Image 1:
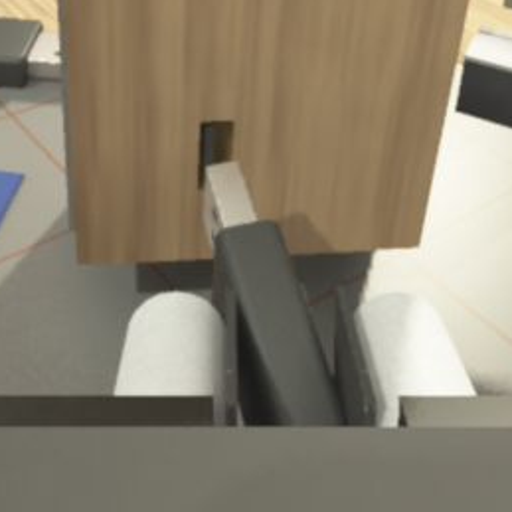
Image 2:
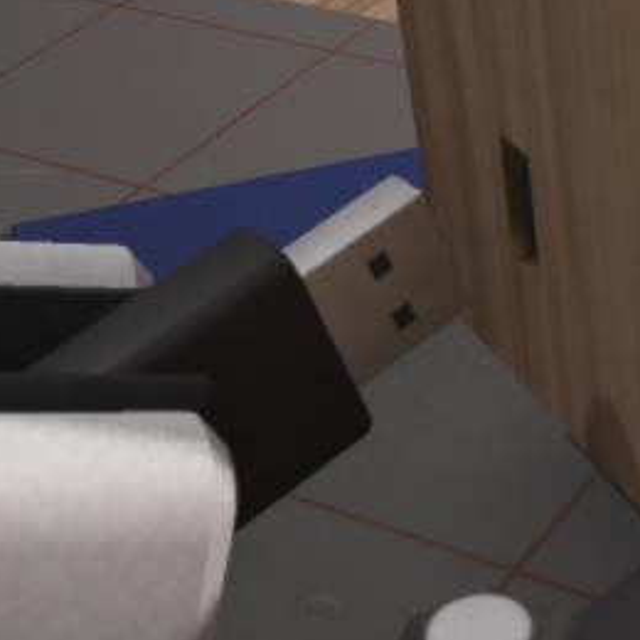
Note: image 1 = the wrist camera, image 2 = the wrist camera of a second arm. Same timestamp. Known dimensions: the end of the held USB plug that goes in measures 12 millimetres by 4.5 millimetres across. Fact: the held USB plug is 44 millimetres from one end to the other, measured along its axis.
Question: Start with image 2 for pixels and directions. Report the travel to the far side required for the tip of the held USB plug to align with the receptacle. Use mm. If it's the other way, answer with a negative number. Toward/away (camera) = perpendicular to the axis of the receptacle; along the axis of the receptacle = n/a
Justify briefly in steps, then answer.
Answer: Image 2: tip at [434, 240], receptacle at [520, 210]
Image 1: tip at [220, 190], receptacle at [215, 156]
Let g be the gap along the axis, d the offset away from image 2's camera, and s the offset downward in image 2
s ≈ -0.1 mm
In image 2 it looks 7.2 mm out along the axis: 0.94 g + 0.35 d = 7.2
In image 1 it looks -0.2 mm across the axis (right is positive): -0.91 d + 0.41 s = -0.2
Solving: g = 7.6 mm, d = 0.2 mm
Final answer: -0.2
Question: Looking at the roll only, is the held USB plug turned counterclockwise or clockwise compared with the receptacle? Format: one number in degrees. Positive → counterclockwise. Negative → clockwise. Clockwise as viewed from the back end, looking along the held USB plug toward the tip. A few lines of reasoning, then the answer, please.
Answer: Across its tip, its midline runs from [408, 181] to [458, 296]
Matched to the receptacle, that would run from [410, 182] to [456, 295]
So it's rolled about 3° counterclockwise
Final answer: 3
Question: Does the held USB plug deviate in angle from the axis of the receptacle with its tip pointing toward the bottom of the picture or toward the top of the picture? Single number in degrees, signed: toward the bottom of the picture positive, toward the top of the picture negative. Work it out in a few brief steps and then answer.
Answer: Tip at [434, 240]
20 mm back along its center line: [224, 389]
If it were straight, that would be at [191, 327]
The difference has a component of 68.8 px toward the bottom of the picture
At about 13.42 px/mm, that's 68.8 / 13.42 = 5.1 mm
Its back end leans asin(5.1 / 20) = 15° that way, so its tip points toward the top of the picture
Final answer: -15
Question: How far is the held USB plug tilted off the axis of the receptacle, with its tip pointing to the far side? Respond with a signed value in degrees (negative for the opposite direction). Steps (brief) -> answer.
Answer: If it were straight, the held USB plug would be seen about 72° from end-on
It's seen about 73° from end-on
Its back end leans 73 - 72 = 1° to the far side, so its tip points to the near side
Final answer: -1
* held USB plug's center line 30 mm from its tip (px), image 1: [282, 393]
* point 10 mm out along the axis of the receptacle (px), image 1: [223, 201]
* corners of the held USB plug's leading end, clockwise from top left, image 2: [393, 171], [424, 190], [474, 306], [443, 286]
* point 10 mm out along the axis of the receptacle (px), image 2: [407, 251]
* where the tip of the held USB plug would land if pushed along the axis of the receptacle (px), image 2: [519, 209]
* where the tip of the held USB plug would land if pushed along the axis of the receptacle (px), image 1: [214, 156]
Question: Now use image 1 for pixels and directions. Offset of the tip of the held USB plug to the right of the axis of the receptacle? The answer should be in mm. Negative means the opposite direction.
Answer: -0.2
